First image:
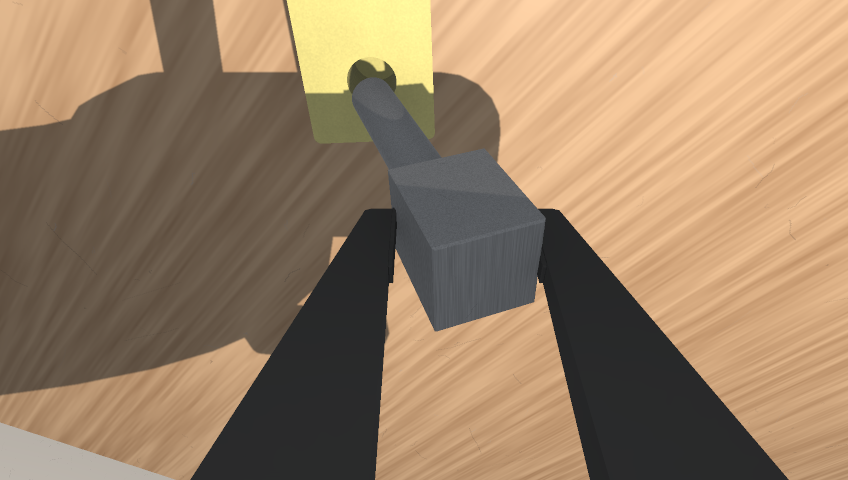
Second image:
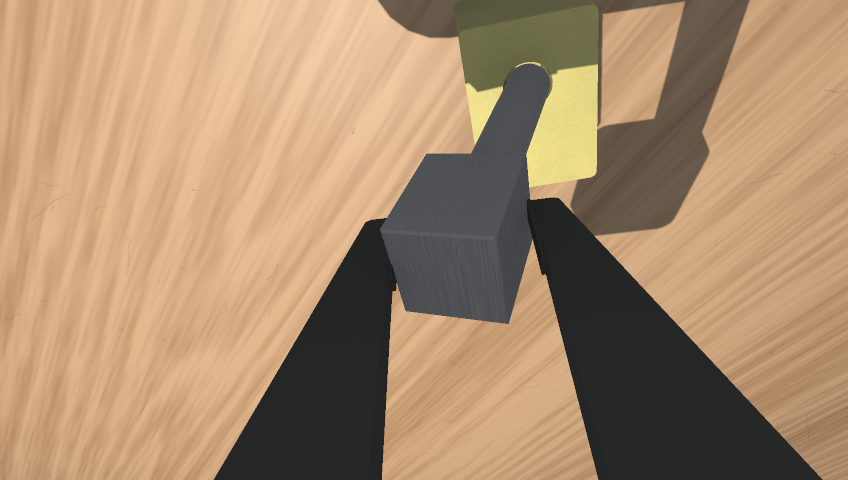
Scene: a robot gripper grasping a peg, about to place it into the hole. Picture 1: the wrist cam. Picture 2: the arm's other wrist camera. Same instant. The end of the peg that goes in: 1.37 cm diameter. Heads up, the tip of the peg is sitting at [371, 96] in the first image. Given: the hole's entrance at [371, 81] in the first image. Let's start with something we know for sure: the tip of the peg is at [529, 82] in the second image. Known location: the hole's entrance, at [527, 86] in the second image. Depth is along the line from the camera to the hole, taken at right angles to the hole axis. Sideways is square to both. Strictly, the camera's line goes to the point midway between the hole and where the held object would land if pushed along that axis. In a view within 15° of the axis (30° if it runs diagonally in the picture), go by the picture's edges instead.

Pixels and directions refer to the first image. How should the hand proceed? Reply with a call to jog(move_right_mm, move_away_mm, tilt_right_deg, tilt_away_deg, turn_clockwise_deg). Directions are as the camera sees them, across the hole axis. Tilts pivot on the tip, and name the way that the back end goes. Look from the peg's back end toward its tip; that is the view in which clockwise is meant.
jog(-0.8, -3.1, -19, 5, 0)
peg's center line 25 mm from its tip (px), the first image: [392, 129]
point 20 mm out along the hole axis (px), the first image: [366, 107]
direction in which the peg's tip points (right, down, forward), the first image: [-0.33, -0.60, 0.73]
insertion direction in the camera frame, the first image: [0.00, -0.63, 0.77]
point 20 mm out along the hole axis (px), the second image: [537, 112]
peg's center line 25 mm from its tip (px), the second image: [514, 118]
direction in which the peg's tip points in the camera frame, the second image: [0.32, -0.64, 0.70]
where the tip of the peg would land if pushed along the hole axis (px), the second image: [527, 77]
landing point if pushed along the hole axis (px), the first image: [372, 90]
